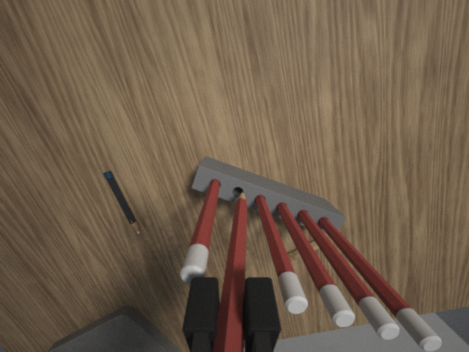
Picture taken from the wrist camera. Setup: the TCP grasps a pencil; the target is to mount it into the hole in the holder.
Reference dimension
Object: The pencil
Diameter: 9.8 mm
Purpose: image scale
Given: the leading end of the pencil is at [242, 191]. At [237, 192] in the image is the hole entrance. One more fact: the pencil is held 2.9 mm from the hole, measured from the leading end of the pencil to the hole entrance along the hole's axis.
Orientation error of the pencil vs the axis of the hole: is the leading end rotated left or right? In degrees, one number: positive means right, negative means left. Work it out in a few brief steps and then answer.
Leading end at [242, 191]
50 mm back along its center line: [239, 221]
If it were straight, that would be at [247, 221]
The difference has a component of 7.1 px left
At about 1.5 px/mm, that's 7.1 / 1.5 = 4.7 mm
Its tail end leans asin(4.7 / 50) = 5° that way, so its leading end points right
=> 5
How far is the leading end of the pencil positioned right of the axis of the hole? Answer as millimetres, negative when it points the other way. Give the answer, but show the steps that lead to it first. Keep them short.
Leading end at [242, 191], hole at [237, 192]
Gap along the axis ≈ 2.9 mm
Pushed straight in, it lands at [242, 190]
Its miss has a component of 4.8 px right
Scale that way ≈ 1.05 px/mm
Offset = 4.8 / 1.05 = 4.6 mm
=> 4.6
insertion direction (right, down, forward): [0.00, -0.29, 0.96]
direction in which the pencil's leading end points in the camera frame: [0.09, -0.30, 0.95]
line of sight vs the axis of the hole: 24°
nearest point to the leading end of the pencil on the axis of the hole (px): [237, 193]
